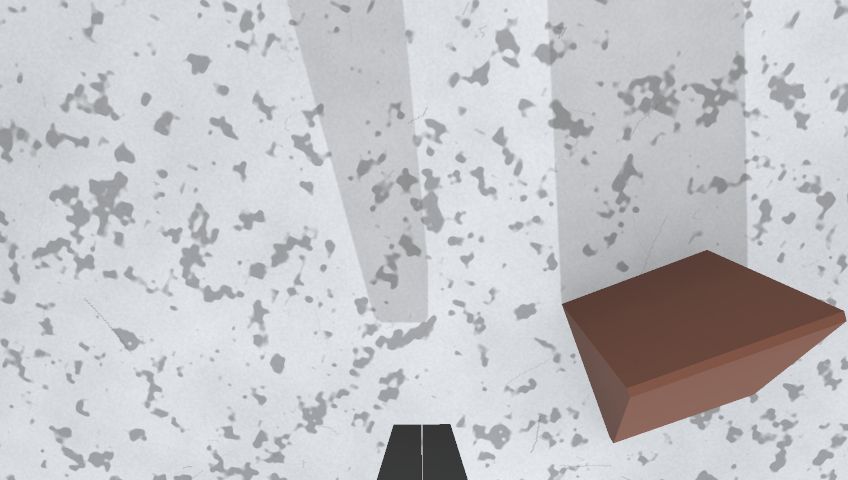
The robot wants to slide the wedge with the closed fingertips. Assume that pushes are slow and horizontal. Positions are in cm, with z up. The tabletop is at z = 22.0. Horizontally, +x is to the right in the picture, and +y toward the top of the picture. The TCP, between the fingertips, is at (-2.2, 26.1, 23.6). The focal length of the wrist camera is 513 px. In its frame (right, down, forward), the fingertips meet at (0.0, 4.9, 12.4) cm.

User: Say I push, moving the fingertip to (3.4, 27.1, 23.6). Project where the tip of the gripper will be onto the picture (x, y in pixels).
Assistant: (656, 407)

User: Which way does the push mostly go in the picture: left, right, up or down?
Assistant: right

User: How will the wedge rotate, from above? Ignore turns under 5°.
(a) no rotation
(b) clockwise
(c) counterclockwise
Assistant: c

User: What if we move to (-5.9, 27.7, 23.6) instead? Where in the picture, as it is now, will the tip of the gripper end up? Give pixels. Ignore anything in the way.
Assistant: (265, 384)

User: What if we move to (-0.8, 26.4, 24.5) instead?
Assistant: (484, 455)
